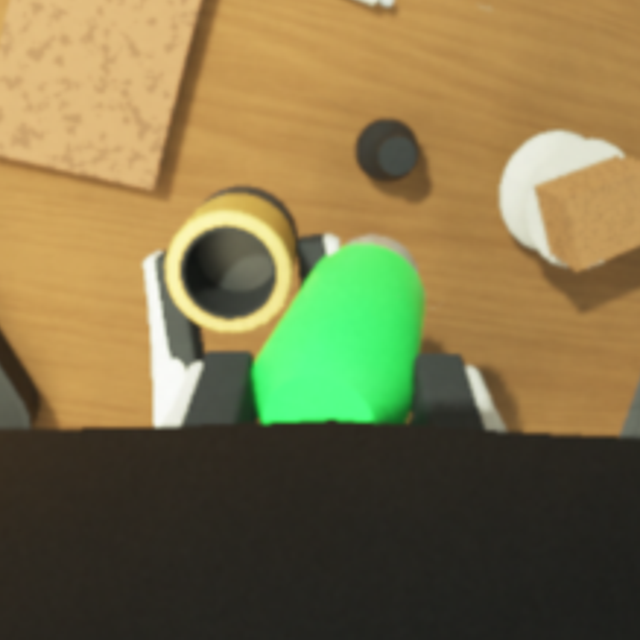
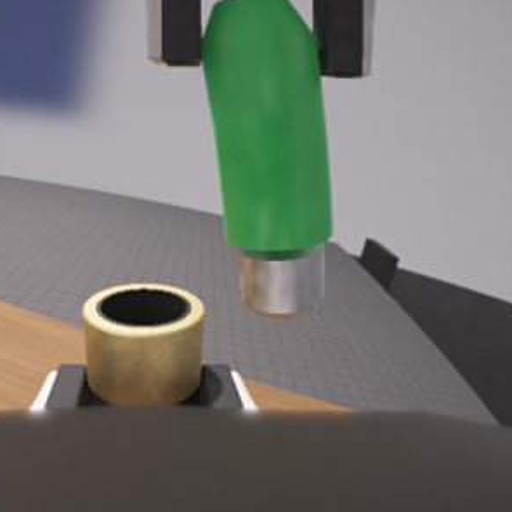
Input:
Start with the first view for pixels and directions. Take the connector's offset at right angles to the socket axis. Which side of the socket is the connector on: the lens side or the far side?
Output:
the lens side
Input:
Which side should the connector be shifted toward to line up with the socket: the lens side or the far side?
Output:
the far side
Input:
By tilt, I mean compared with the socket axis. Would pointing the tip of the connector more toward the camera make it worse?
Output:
Yes
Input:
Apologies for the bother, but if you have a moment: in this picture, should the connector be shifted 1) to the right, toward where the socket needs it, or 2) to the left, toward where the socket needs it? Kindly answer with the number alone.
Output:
2
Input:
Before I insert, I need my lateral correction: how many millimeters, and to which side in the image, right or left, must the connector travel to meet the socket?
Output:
26 mm, left
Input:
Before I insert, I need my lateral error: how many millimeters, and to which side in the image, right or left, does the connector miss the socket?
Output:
26 mm, right
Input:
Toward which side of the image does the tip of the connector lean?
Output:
Right
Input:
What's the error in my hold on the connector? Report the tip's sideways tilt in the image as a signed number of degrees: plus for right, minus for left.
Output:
9.1°
